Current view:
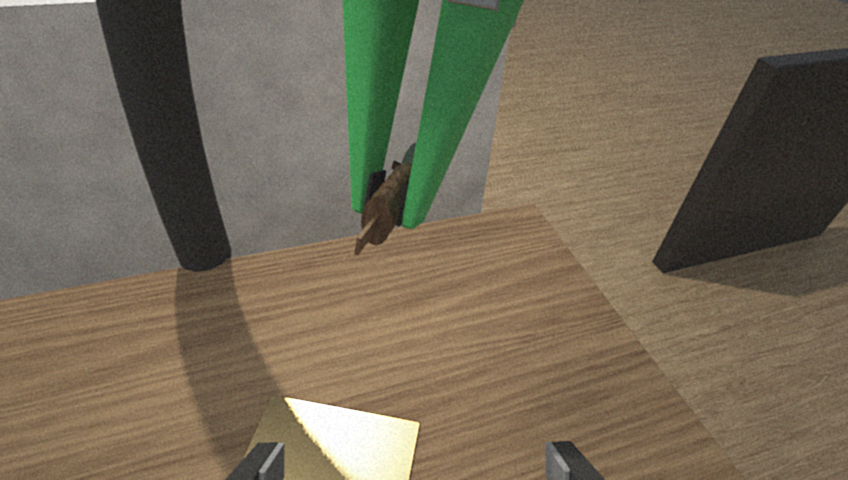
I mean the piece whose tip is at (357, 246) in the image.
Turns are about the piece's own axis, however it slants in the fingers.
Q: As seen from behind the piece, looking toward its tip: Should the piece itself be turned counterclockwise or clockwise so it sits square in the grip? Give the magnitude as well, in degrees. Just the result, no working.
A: 11° clockwise
